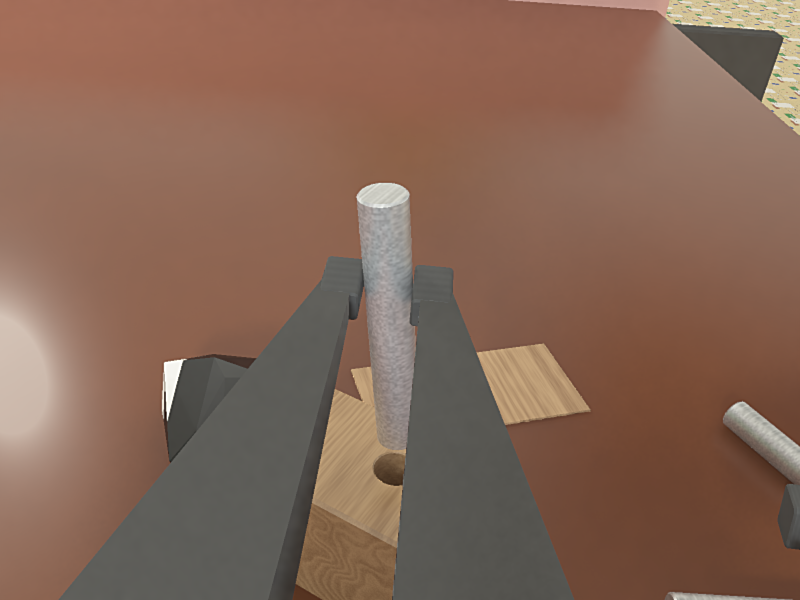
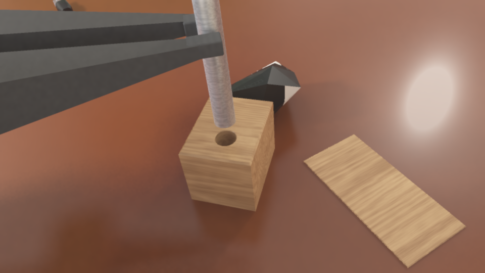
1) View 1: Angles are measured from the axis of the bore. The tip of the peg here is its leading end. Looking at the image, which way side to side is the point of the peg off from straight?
Right

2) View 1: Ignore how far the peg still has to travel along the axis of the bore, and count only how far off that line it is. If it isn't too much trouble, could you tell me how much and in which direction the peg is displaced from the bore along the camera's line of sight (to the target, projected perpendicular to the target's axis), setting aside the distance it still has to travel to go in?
1.2 mm away from the camera

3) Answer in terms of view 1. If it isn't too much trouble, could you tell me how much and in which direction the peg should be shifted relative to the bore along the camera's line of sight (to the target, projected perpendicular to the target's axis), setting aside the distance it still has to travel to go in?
1.2 mm toward the camera
